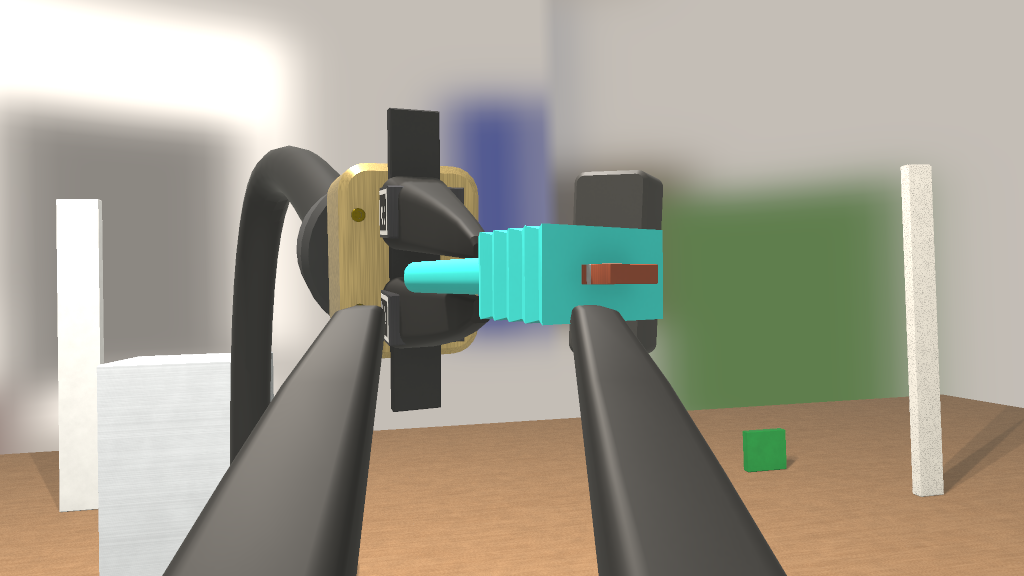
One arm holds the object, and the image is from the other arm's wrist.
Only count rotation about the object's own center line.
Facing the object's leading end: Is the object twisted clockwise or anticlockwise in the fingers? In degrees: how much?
2° clockwise
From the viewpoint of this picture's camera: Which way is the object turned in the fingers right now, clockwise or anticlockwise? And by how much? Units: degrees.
2° clockwise
